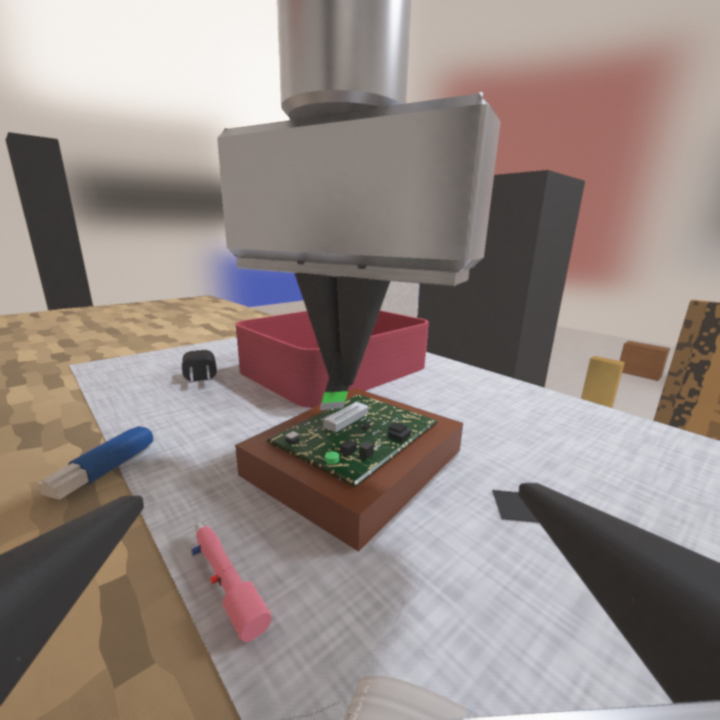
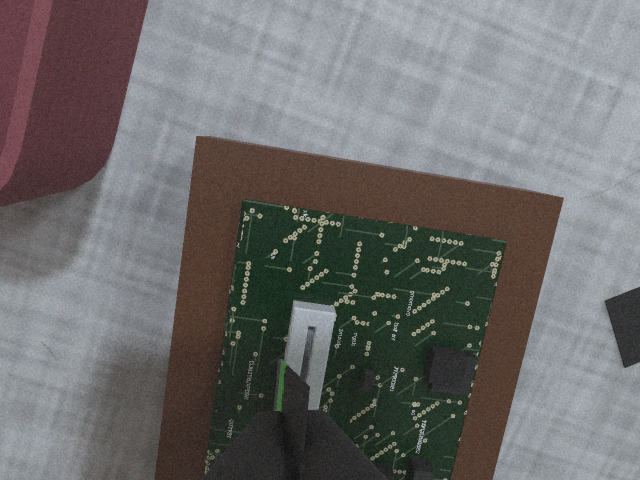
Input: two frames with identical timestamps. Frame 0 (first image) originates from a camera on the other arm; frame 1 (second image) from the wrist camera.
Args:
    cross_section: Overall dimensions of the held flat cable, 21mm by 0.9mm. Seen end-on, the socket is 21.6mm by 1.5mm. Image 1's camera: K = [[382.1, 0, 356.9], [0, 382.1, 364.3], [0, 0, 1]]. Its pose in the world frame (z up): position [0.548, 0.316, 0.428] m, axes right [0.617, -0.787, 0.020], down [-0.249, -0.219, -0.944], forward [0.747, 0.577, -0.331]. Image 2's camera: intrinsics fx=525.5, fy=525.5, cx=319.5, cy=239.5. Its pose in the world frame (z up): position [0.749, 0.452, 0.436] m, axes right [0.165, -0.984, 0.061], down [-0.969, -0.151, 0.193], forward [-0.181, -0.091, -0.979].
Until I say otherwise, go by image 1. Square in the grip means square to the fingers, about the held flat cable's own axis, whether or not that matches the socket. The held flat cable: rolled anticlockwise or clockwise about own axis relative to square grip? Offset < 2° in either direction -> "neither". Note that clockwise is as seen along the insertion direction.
clockwise

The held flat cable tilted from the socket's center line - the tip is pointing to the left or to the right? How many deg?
16° left

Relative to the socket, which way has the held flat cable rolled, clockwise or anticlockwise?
anticlockwise

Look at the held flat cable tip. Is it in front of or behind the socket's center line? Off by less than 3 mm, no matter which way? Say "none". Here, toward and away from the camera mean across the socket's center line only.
none

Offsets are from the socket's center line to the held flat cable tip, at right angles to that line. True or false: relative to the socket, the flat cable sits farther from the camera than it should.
False

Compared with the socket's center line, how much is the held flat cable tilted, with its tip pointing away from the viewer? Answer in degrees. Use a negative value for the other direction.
-10

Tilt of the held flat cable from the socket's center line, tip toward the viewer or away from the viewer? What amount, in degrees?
10° toward
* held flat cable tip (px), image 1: [331, 408]
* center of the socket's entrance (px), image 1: [346, 412]
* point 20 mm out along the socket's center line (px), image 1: [347, 379]
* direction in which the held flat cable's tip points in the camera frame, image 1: [-0.28, 0.95, 0.15]
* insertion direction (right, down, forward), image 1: [-0.02, 0.94, 0.33]
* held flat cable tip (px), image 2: [275, 409]
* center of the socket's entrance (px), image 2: [303, 374]
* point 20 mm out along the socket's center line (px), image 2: [307, 424]
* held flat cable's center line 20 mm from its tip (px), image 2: [289, 435]
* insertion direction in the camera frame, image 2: [-0.06, -0.19, 0.98]
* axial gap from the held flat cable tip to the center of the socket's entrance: 3.3 mm
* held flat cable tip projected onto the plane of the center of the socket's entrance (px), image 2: [275, 401]
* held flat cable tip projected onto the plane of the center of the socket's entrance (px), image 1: [331, 413]
